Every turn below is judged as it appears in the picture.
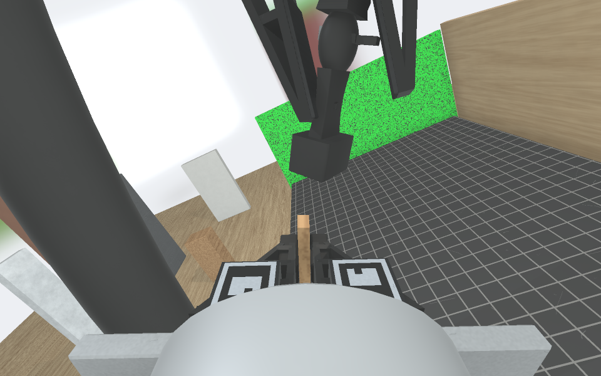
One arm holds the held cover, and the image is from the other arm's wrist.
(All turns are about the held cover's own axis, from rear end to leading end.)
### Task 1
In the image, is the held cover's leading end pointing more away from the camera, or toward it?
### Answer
away
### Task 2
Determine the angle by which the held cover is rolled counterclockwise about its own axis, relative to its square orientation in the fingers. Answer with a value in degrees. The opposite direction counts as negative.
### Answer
-19.0
